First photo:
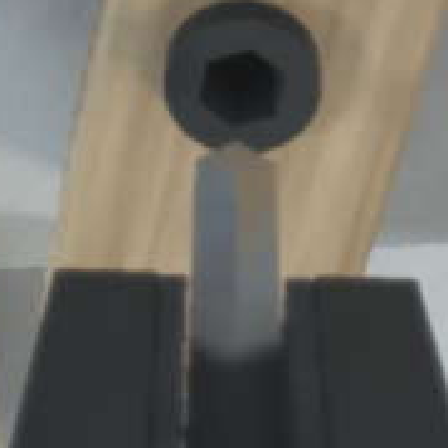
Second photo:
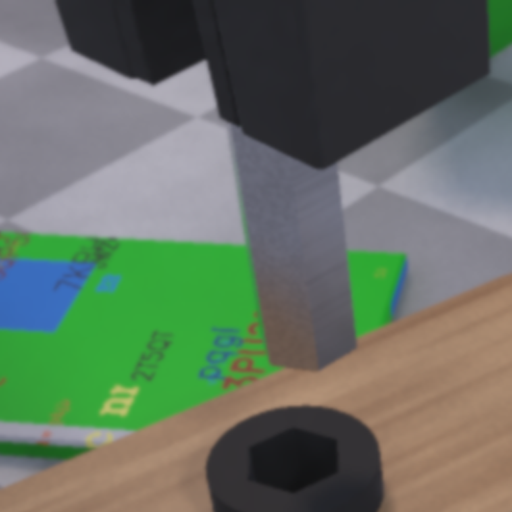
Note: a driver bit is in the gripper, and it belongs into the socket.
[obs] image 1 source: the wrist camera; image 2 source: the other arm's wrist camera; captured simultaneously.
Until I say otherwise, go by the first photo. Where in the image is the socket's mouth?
(242, 88)
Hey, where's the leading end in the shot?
(235, 177)
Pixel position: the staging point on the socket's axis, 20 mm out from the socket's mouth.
(242, 192)
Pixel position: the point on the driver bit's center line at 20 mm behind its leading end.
(234, 296)
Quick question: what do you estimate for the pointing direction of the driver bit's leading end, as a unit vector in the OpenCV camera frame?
[0.04, -0.45, 0.89]
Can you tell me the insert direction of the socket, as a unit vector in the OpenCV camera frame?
[0.04, -0.45, 0.89]
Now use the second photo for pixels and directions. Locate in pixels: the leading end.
(309, 346)
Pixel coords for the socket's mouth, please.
(293, 459)
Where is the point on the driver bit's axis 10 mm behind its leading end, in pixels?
(297, 257)
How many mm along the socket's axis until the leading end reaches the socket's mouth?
12.4 mm
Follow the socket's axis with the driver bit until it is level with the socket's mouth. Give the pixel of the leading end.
(322, 446)
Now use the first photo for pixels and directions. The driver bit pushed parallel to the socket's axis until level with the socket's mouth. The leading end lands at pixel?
(235, 114)
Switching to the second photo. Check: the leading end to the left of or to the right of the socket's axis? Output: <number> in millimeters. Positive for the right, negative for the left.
3.1
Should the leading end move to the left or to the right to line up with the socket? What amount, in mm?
3.1 mm left
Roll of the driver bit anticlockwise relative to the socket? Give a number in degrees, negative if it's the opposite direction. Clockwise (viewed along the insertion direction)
10.6
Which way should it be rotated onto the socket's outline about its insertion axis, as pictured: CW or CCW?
CW
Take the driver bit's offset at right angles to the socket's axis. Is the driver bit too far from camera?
Yes
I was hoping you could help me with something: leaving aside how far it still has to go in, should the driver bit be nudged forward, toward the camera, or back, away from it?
forward
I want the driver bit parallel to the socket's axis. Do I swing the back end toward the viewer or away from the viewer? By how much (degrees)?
0.0°
